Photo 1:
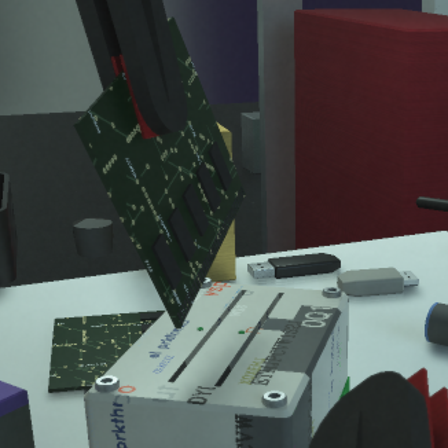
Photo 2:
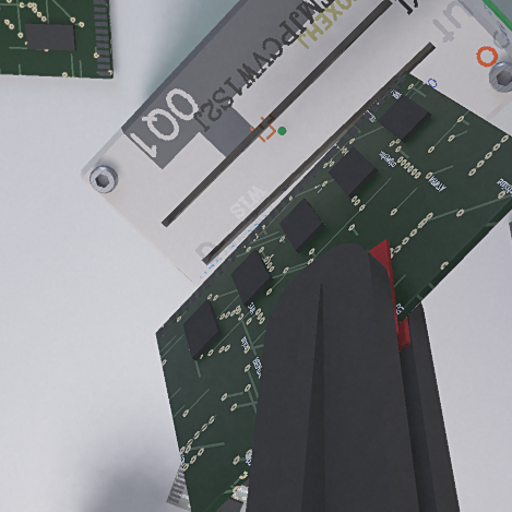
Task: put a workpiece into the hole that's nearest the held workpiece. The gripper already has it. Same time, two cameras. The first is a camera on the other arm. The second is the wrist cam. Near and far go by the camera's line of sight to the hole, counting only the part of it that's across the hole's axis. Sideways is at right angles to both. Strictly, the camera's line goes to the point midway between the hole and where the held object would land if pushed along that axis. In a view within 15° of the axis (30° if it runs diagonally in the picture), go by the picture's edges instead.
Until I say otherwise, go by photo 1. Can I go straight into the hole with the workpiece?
No. Swing the workpiece's tail end 19° to the right and 10° further from the camera, pivoting on its leading end. Shift the workpiece 1.9 mm to the left and 4.1 mm nearer to the camera. Then guide it straight in.
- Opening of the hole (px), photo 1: [211, 330]
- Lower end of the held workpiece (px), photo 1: [214, 255]
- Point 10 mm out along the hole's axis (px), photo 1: [210, 300]
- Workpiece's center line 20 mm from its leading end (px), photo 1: [189, 199]
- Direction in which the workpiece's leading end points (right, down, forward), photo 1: [0.28, 0.78, 0.56]
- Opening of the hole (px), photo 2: [312, 160]
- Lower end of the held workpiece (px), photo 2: [280, 205]
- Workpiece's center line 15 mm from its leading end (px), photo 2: [297, 231]
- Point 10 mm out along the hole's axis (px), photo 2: [306, 173]
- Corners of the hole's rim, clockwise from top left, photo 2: [204, 256], [425, 45], [431, 52], [210, 262]
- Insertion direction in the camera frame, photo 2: [0.12, -0.34, 0.93]
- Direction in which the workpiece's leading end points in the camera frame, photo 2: [-0.25, -0.33, 0.91]
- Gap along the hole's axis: 23.5 mm
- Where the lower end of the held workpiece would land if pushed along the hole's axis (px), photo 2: [297, 171]
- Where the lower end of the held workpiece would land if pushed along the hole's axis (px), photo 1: [217, 325]
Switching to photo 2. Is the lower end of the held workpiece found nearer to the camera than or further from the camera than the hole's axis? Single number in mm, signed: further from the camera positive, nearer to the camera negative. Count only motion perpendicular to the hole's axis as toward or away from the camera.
4.0
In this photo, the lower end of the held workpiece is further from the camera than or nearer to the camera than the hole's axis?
Further
